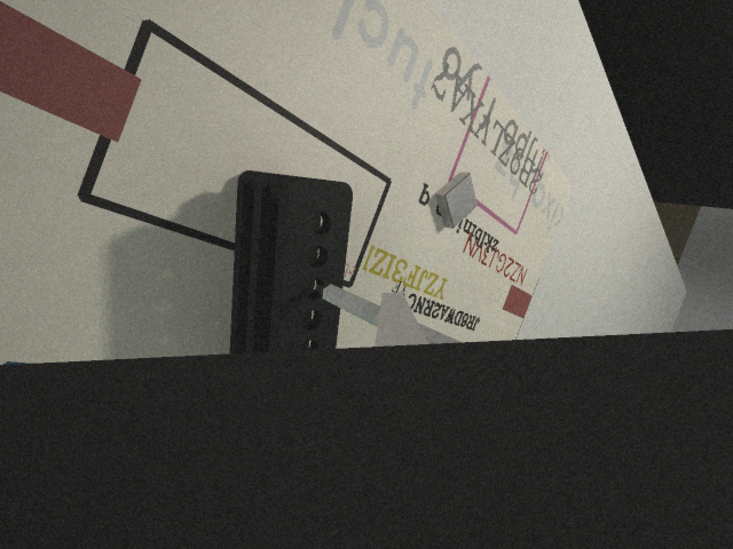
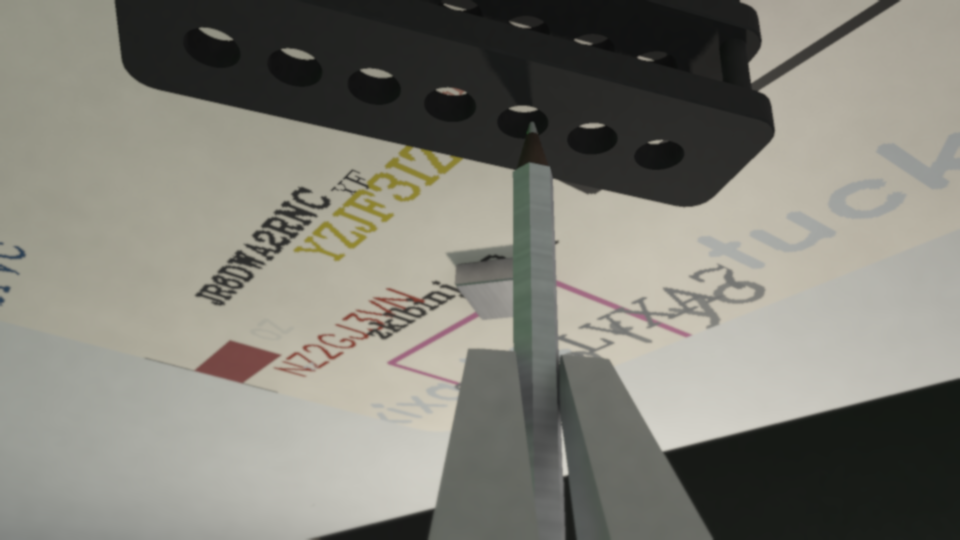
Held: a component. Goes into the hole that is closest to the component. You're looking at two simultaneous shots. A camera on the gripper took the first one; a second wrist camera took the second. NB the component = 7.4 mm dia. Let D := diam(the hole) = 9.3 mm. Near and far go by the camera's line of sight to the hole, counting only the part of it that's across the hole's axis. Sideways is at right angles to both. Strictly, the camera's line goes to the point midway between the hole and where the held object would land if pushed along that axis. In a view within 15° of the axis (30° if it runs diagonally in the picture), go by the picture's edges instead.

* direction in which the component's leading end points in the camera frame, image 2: [0.02, -0.86, 0.51]
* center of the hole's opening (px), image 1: [315, 289]
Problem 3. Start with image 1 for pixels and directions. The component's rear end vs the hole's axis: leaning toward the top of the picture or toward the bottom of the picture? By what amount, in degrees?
up, 0.2°
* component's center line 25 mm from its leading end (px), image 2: [534, 241]
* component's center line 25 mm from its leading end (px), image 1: [350, 302]
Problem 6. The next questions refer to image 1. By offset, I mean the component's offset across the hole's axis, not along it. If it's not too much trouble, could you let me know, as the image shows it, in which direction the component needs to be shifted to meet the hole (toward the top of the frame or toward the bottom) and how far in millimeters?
Toward the bottom of the frame, 1.1 mm
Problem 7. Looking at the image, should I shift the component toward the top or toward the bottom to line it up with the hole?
Shift it toward the bottom of the image.
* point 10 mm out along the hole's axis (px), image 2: [521, 168]
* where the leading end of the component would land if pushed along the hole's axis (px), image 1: [314, 285]
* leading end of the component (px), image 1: [314, 285]
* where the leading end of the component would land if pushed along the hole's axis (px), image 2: [532, 122]
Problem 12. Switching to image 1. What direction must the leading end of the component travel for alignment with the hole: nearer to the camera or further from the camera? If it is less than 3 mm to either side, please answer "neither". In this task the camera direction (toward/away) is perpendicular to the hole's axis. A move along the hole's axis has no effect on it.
neither
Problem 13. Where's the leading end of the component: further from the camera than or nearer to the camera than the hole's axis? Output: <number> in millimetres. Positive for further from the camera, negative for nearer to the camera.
-1.2
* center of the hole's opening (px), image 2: [522, 122]
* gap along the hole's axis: 0.2 mm
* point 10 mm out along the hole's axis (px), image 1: [329, 296]
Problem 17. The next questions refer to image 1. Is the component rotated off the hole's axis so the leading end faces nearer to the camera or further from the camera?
further
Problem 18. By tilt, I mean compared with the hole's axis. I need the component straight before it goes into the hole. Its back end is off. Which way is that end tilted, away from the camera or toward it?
Toward the camera.
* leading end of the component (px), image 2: [532, 123]
